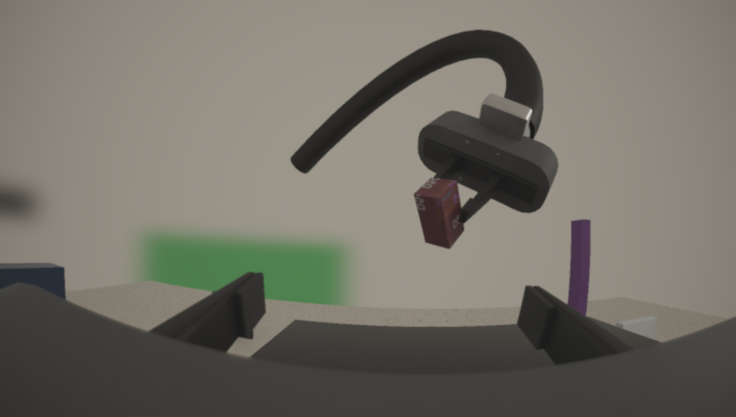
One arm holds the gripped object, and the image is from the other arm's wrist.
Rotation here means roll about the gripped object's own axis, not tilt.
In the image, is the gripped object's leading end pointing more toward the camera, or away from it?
toward

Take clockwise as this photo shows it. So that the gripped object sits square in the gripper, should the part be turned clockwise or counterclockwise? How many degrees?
clockwise, 19 deg
